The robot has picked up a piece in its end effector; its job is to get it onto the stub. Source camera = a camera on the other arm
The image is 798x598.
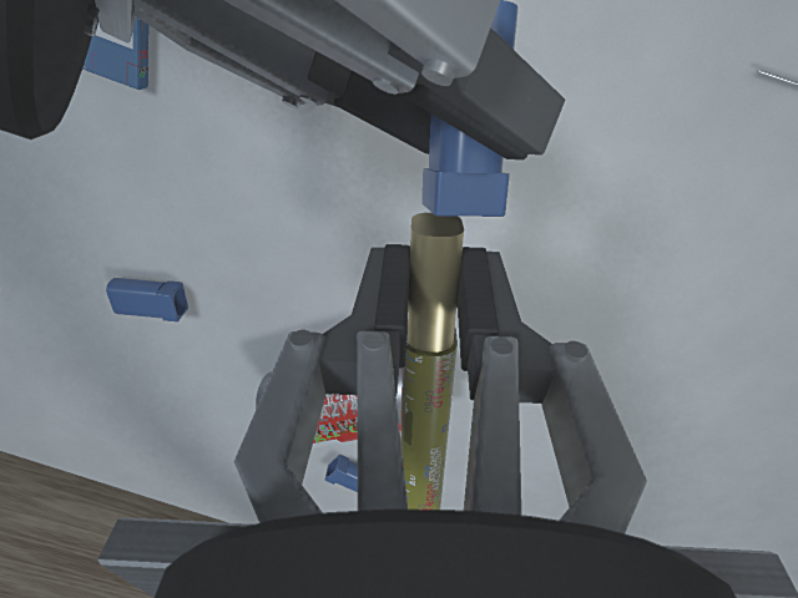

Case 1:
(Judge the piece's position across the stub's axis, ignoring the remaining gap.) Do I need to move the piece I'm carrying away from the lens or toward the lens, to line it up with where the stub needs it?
I need to move it toward the lens.
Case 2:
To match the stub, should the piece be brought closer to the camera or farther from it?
Closer
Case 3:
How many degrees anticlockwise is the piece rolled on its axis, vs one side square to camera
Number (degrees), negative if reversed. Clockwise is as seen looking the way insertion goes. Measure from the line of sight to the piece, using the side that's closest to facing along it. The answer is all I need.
13.5
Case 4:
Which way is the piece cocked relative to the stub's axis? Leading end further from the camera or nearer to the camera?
nearer
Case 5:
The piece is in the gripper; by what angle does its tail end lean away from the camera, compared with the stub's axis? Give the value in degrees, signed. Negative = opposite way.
10.0
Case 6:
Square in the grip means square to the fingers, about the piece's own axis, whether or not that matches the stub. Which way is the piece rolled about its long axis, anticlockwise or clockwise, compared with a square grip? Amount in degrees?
clockwise, 25.1°
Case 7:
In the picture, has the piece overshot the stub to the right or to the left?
It has overshot to the right.
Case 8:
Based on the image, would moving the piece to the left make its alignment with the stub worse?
No
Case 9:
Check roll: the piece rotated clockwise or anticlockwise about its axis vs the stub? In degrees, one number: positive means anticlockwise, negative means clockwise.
8.1
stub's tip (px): (437, 223)
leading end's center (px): (460, 210)
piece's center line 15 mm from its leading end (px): (464, 149)
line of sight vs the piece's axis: 82.9°
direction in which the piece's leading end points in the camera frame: [-0.03, 0.94, 0.34]
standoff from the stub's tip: 3 mm
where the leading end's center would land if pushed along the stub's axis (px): (459, 220)
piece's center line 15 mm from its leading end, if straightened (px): (465, 150)
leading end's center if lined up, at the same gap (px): (437, 213)
